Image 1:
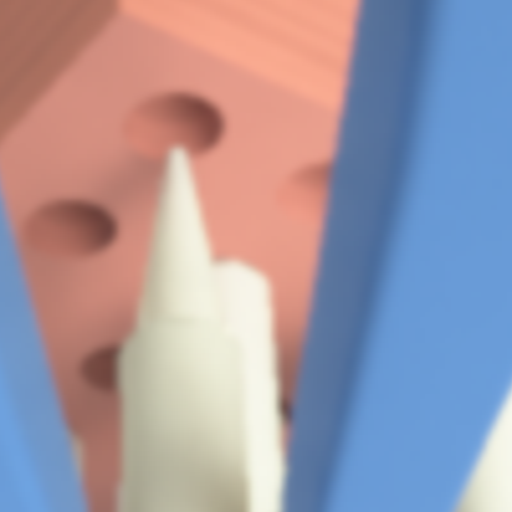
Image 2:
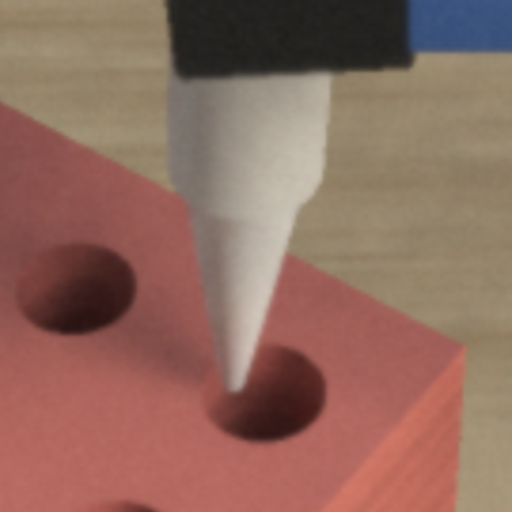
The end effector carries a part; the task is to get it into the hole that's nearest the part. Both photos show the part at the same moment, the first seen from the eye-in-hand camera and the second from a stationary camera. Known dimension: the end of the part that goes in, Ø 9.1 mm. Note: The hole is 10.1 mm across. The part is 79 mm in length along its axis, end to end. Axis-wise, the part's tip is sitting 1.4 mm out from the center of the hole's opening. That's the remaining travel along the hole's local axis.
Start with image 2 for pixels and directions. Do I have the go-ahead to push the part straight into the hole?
No. Swing the part's tail end 4 degrees left, pivoting on its tip. Move the part 2 mm right. Then push it straight in.
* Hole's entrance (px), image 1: [174, 127]
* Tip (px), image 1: [176, 155]
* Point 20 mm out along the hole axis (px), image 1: [182, 294]
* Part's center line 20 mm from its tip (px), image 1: [180, 314]
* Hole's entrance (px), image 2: [263, 392]
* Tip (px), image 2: [232, 382]
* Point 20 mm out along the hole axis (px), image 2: [259, 225]
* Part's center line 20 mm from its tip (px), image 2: [242, 211]
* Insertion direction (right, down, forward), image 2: [-0.02, 0.68, 0.73]
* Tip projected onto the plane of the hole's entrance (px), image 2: [232, 393]
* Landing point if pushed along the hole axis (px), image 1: [175, 143]
